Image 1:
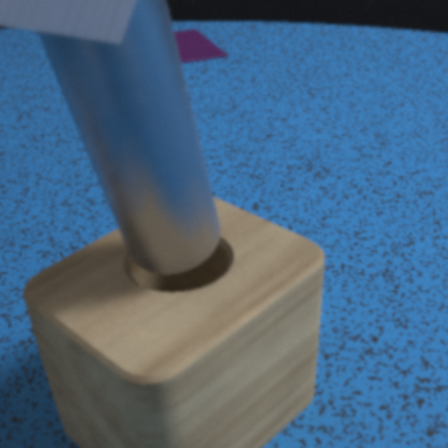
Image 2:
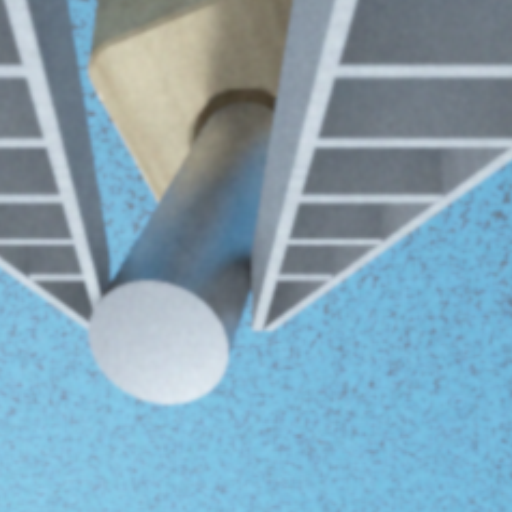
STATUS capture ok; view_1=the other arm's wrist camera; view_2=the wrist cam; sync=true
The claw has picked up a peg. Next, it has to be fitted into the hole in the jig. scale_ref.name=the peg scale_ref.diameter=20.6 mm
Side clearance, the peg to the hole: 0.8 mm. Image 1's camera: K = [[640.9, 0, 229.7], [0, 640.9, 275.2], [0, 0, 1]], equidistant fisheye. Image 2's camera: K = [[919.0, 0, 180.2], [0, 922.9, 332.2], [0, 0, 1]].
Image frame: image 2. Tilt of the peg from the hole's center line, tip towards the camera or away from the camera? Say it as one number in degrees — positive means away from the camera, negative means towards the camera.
15
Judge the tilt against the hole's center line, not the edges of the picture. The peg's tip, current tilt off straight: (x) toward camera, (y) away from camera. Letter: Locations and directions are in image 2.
y
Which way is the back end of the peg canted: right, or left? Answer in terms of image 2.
It's canted left.
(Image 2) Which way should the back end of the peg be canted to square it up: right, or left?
It should be canted right.
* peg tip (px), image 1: [173, 235]
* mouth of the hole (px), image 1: [178, 257]
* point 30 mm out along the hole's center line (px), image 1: [167, 132]
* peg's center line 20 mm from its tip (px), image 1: [151, 170]
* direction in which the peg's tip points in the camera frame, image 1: [0.14, 0.58, 0.80]
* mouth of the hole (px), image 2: [244, 136]
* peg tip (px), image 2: [246, 149]
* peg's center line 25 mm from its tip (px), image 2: [225, 196]
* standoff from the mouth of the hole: 5.9 mm
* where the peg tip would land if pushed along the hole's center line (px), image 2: [245, 134]
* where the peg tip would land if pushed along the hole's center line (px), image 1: [175, 257]
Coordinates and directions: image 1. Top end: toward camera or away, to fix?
away
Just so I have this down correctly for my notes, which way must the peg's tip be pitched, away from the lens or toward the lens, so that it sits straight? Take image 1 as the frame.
Toward
